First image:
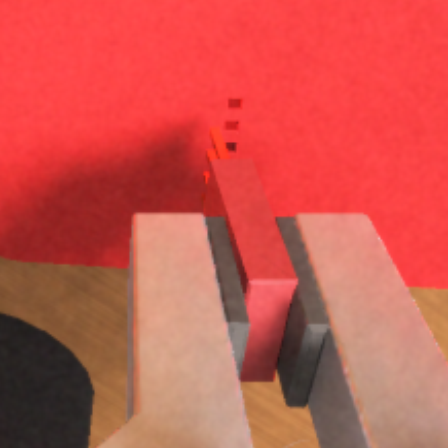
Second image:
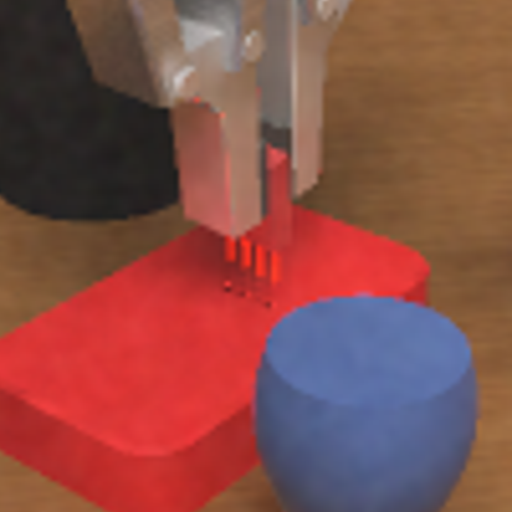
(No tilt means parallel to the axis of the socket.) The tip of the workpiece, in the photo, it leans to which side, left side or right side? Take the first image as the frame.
left

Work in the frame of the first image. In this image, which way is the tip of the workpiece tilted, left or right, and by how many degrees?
Left, 8 degrees

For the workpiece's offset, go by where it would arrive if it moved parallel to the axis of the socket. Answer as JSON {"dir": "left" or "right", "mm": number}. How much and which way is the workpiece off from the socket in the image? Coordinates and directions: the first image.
{"dir": "left", "mm": 3}

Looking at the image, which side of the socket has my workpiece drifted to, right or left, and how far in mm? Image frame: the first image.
Left, 3 mm

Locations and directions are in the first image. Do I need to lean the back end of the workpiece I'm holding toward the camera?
No.
